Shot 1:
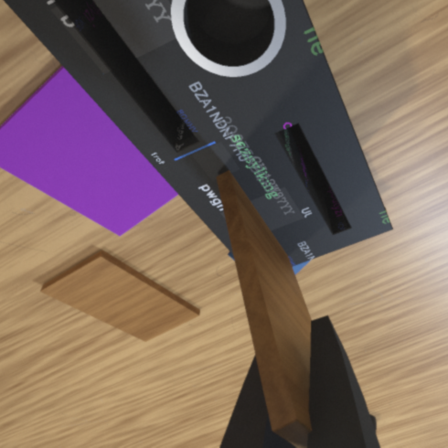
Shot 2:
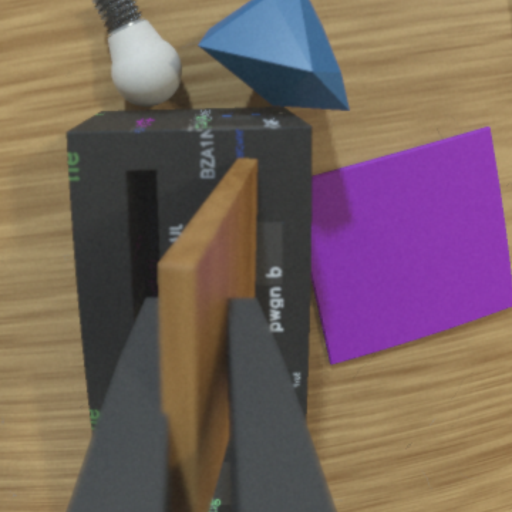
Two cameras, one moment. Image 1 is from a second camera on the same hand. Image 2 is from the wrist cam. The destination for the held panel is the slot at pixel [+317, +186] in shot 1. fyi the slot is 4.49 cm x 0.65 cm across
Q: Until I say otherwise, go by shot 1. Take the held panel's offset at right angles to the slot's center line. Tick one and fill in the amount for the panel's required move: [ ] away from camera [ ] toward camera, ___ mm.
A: Toward camera, 10.5 mm
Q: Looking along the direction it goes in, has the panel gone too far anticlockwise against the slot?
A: No
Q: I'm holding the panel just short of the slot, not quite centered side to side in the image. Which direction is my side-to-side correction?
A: Rightward.
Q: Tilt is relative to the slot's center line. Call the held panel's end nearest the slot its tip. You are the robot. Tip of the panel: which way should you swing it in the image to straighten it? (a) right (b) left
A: a
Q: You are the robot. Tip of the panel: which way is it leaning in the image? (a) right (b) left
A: b
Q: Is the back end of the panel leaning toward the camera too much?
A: Yes
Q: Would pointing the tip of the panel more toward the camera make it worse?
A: No
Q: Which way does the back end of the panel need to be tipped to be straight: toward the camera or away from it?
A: The back end needs to be tipped away from the camera.
